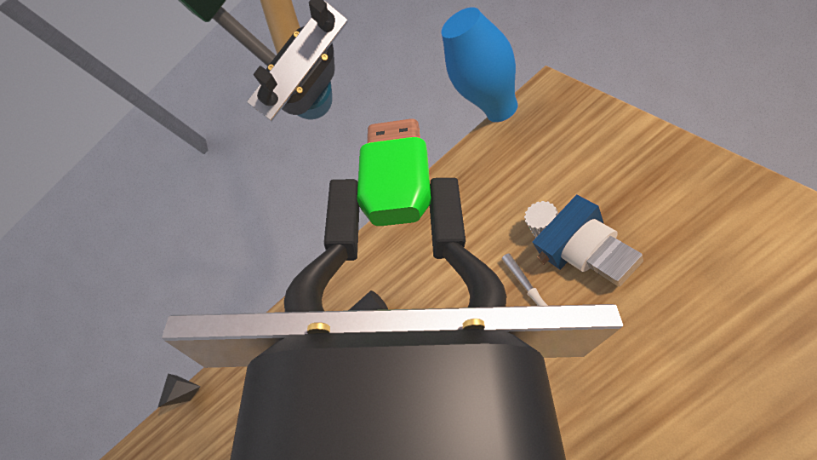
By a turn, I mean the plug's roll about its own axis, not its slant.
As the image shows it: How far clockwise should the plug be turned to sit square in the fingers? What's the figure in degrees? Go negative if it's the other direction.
10
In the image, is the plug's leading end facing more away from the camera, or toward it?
Away
